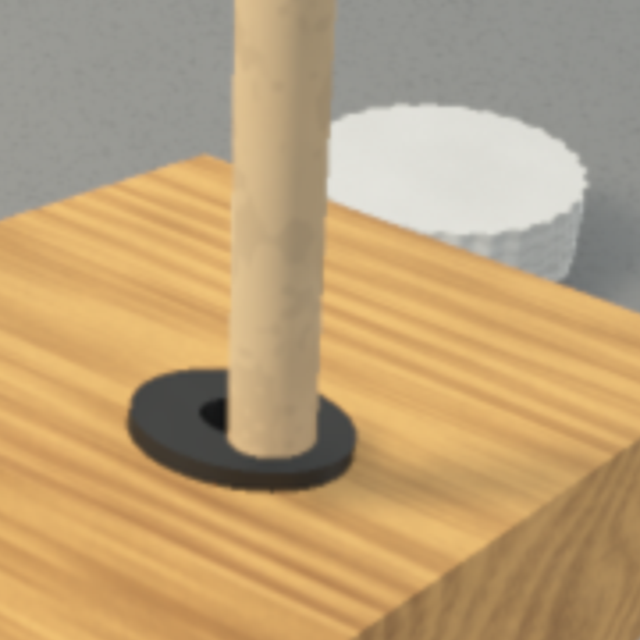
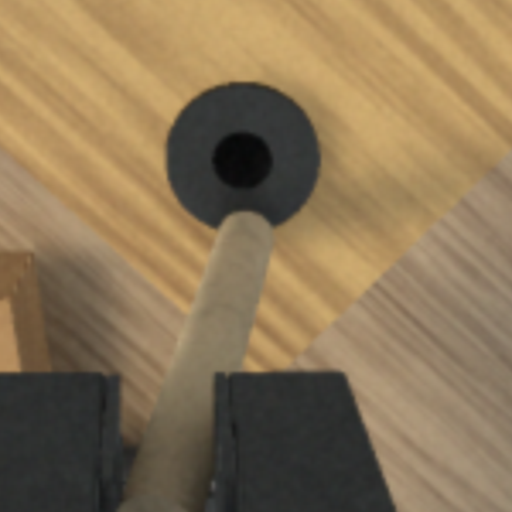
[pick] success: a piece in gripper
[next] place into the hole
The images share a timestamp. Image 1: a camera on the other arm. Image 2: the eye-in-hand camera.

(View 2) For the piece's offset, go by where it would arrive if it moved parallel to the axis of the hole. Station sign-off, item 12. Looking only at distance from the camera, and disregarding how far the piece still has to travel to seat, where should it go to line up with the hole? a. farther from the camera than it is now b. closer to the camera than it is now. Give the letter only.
b

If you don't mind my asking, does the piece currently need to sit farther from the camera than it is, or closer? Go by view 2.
closer

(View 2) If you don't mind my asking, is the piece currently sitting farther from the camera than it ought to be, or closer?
farther

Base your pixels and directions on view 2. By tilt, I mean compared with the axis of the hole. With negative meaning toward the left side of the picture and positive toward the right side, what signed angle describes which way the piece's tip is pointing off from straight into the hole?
+8°

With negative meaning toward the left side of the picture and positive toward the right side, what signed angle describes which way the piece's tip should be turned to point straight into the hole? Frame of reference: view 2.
-8°

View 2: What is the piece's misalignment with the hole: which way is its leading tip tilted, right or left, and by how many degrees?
Right, 8 degrees
